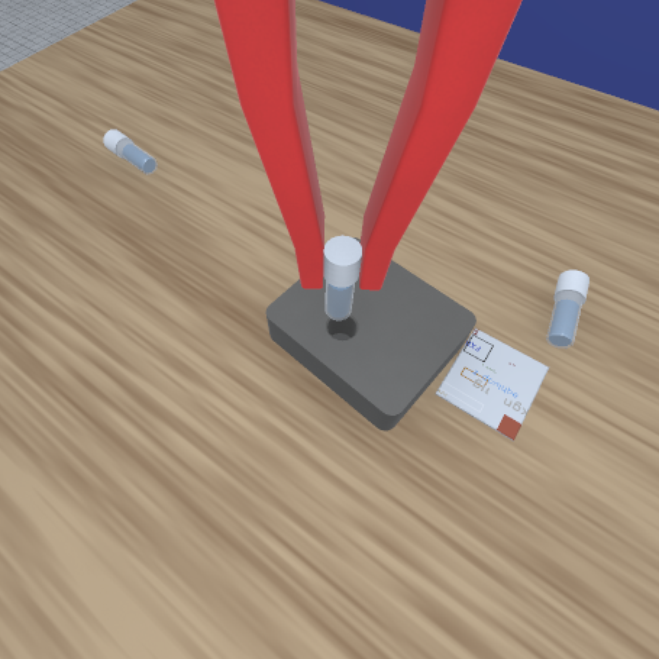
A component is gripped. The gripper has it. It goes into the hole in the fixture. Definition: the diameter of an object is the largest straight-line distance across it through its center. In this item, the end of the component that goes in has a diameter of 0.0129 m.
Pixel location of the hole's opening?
(342, 326)
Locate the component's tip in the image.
(338, 310)
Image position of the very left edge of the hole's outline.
(327, 324)
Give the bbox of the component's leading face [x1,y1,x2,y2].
[326, 300, 349, 320]
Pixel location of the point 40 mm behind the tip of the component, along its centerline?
(342, 258)
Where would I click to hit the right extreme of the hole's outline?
(356, 327)
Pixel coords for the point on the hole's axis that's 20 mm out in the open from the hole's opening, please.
(344, 304)
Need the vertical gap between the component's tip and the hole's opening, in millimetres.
10 mm
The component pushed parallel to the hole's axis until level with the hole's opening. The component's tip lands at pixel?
(337, 321)
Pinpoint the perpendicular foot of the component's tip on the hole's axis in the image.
(343, 315)
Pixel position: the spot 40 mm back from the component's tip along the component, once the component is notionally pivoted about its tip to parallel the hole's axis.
(342, 257)
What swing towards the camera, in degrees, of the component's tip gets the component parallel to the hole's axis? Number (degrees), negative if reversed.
1
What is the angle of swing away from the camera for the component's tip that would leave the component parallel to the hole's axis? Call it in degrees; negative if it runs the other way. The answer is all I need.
-1
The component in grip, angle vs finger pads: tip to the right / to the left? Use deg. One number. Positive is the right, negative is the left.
0
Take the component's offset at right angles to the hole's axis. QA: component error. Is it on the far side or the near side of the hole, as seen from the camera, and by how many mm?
Far side, 3 mm
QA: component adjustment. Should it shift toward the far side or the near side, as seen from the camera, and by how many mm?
Near side, 3 mm
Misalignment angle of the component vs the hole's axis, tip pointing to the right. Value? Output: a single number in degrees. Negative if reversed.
0
